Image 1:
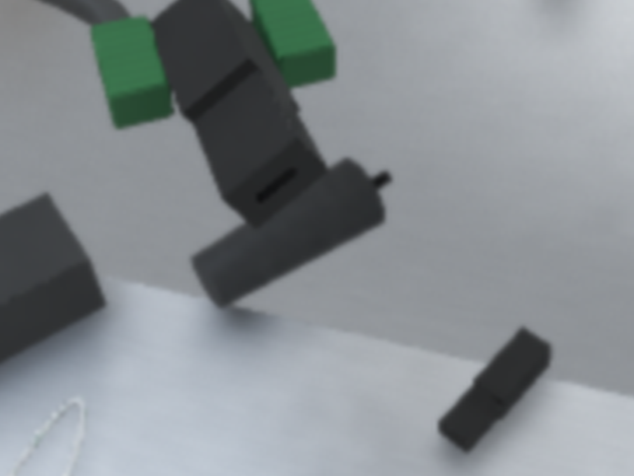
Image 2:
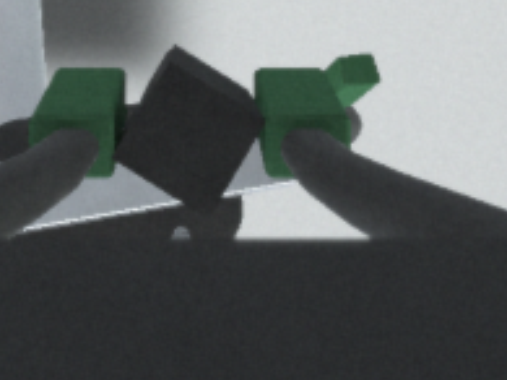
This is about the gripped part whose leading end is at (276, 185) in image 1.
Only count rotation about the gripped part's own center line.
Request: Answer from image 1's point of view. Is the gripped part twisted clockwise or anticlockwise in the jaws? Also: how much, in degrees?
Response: Anticlockwise, 31 degrees
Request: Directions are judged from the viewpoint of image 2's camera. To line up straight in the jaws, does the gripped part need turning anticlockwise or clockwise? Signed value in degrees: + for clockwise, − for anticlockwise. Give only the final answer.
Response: -31
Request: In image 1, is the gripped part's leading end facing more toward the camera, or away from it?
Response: Toward
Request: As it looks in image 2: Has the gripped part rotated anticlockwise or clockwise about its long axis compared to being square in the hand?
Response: Clockwise
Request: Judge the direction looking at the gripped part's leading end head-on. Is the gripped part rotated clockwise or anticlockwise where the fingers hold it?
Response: Anticlockwise
